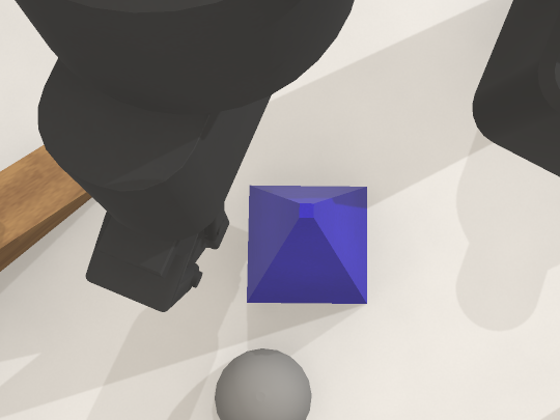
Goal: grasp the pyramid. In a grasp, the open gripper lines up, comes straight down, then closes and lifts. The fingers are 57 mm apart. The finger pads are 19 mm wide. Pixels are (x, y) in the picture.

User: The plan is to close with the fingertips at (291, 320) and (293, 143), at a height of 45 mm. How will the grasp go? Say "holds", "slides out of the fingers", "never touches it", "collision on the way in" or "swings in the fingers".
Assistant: holds
